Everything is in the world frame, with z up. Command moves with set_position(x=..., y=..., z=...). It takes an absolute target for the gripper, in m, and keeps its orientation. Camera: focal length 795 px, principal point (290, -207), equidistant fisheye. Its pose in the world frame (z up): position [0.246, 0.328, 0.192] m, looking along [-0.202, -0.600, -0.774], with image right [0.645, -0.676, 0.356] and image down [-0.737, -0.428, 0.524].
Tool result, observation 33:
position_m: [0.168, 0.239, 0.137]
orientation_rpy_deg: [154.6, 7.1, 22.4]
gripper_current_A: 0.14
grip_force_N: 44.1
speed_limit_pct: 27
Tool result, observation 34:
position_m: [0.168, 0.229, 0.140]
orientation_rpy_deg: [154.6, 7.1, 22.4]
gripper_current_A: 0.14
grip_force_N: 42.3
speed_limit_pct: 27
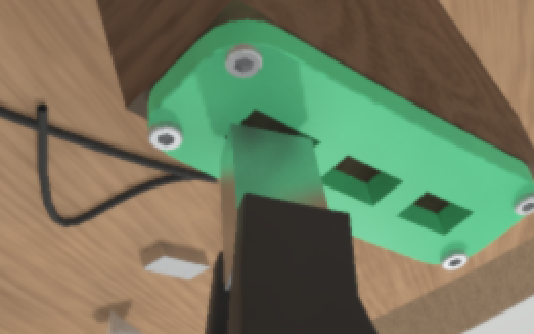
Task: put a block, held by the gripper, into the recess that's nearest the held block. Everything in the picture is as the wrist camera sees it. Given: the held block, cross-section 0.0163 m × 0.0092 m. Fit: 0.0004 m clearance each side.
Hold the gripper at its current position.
set_position(x=0.168, y=0.229, z=0.140)
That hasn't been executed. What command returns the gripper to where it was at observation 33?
set_position(x=0.168, y=0.239, z=0.137)
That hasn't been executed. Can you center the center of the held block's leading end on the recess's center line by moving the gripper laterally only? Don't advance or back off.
set_position(x=0.169, y=0.228, z=0.140)
